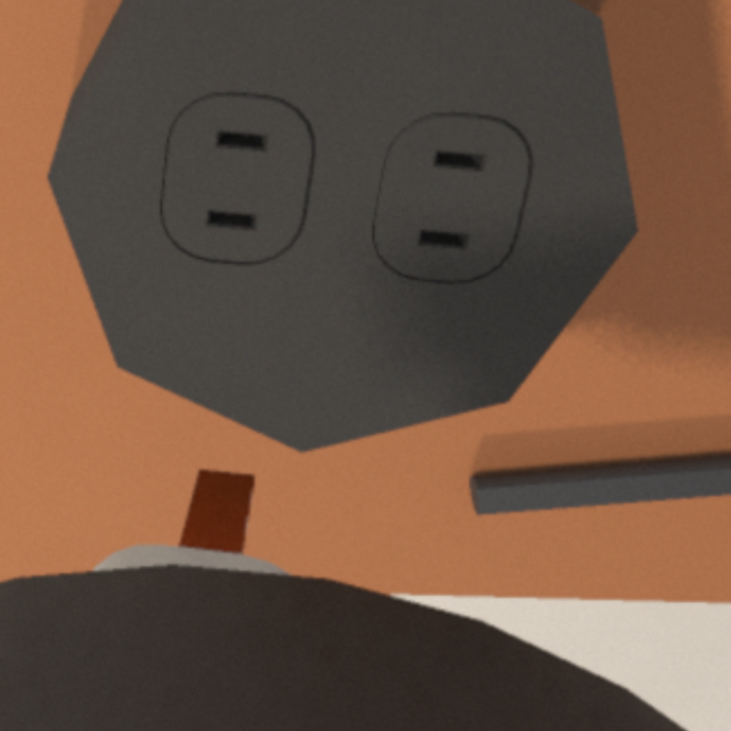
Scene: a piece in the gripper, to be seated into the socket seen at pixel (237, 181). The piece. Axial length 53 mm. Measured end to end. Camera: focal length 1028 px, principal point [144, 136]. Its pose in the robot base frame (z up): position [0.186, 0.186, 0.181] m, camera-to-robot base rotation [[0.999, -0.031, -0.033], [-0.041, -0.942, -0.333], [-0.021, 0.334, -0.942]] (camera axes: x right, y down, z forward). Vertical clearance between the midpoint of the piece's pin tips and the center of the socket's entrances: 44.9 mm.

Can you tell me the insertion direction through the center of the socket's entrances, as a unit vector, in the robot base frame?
[0.00, 0.00, -1.00]
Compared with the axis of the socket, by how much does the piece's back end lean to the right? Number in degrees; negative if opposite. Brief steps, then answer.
Tip at [226, 524]
10 mm back along its center line: [214, 582]
If it were straight, that would be at [231, 590]
The difference has a component of 15.4 px to the left
At about 9.48 px/mm, that's 15.4 / 9.48 = 1.6 mm
Its back end leans asin(1.6 / 10) = 9° that way, so its tip points to the right
So: -9
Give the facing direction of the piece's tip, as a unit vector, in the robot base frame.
[0.17, -0.09, -0.98]
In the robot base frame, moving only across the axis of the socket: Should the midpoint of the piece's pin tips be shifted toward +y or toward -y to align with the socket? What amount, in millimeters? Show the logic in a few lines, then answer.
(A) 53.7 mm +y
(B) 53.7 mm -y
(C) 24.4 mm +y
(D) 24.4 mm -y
Move to the right ≈ 6.5 mm, along [1.00, 0.09, 0.00]
Move away from the viewer ≈ -23.8 mm, along [0.09, -1.00, 0.00]
y: 6.5 × 0.09 + -23.8 × -1.0 = 24.4 mm
So: C
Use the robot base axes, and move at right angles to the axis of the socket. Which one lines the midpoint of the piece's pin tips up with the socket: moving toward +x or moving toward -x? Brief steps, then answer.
Move to the right ≈ 6.5 mm, along [1.00, 0.09, 0.00]
Move away from the viewer ≈ -23.8 mm, along [0.09, -1.00, 0.00]
x: 6.5 × 1.0 + -23.8 × 0.09 = 4.4 mm
So: +x
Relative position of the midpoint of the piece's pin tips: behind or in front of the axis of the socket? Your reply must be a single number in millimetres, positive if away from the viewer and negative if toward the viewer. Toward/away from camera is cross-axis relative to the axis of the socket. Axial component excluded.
23.8
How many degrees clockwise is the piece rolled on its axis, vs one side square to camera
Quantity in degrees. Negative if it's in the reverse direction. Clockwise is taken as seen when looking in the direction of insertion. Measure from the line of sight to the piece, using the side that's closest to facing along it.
-9
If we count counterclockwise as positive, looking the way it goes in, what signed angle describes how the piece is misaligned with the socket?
6°
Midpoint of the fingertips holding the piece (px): [173, 701]
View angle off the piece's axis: 35°
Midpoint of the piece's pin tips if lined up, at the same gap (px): [264, 338]
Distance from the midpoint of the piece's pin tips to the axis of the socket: 24.6 mm
